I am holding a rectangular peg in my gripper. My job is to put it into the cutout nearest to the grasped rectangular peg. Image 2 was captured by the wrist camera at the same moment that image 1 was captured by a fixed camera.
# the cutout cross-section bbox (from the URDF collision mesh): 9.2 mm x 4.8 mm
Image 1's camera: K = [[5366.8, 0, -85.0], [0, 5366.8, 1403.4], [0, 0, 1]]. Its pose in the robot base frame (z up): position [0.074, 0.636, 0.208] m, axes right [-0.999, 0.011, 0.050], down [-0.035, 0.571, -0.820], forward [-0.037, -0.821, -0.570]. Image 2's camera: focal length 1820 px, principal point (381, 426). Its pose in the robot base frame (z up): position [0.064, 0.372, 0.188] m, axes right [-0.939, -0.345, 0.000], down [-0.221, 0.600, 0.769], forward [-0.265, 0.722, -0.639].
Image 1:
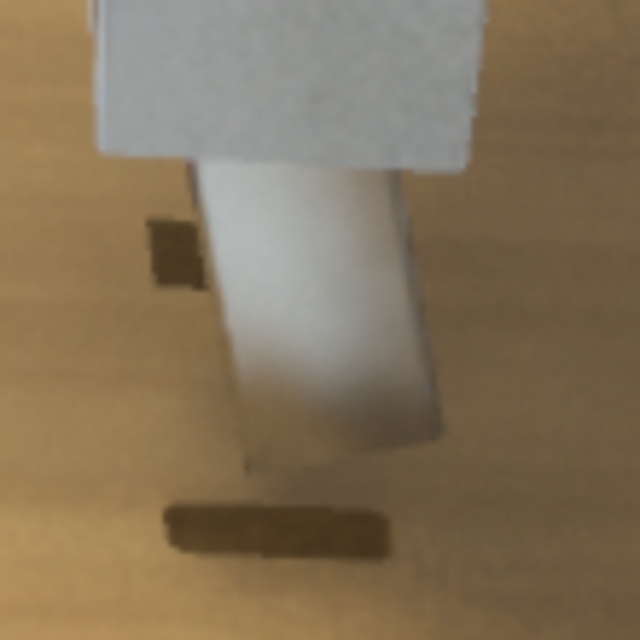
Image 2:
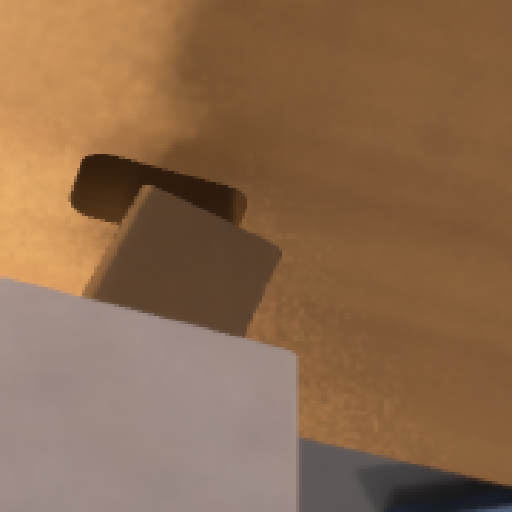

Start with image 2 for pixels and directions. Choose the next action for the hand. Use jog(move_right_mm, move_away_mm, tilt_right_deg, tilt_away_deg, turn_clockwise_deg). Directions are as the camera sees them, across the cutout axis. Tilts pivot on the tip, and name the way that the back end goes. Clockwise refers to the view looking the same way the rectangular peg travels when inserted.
jog(-2.6, 1.0, 15, 2, -1)
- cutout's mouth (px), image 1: (279, 531)
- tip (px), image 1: (342, 438)
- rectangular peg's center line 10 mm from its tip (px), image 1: (300, 207)
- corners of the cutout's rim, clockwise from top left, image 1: (161, 500), (389, 510), (399, 562), (167, 553)
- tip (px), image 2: (204, 238)
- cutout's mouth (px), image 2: (158, 201)
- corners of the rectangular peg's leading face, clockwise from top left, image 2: (143, 180), (284, 248), (262, 293), (124, 227)
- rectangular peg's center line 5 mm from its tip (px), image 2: (173, 299)
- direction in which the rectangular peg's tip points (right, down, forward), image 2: [0.25, -0.69, 0.68]
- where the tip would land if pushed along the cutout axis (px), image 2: (208, 193)
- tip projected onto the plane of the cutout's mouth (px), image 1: (334, 517)
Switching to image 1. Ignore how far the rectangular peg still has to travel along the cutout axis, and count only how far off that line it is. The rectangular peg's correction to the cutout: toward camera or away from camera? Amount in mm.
Toward camera, 1.8 mm.
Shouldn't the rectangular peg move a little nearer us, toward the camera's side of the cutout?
Yes
